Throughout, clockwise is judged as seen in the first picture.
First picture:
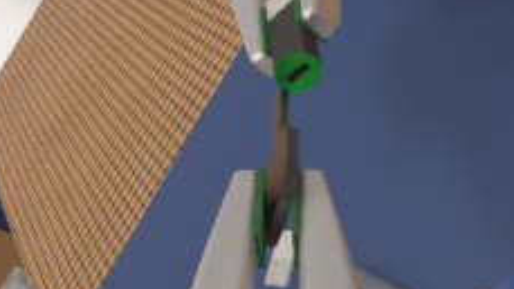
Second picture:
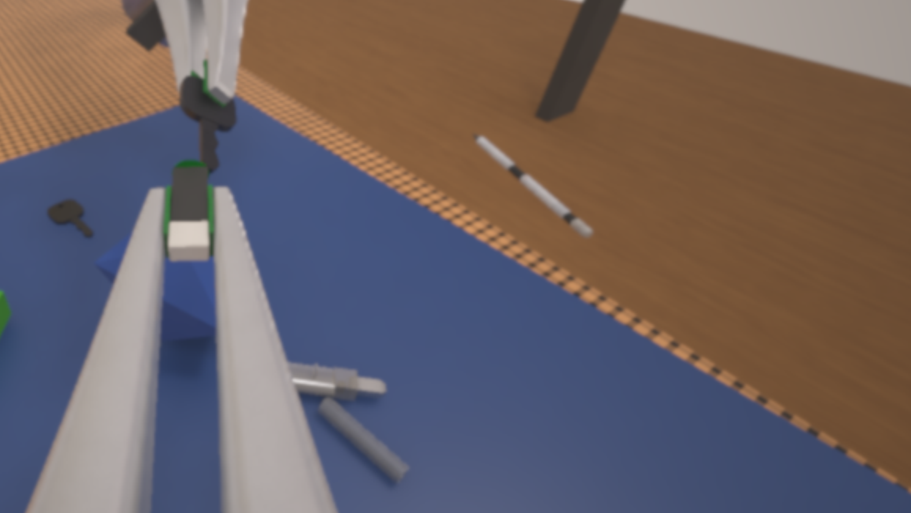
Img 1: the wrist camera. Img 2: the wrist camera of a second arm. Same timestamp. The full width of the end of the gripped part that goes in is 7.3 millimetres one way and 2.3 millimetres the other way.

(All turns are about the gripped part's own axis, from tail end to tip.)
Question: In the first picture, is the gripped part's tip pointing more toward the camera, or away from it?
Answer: Away
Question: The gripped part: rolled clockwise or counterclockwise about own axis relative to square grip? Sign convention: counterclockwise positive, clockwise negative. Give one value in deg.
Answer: -17
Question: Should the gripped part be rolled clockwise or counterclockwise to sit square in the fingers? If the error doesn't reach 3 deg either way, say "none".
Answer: Counterclockwise
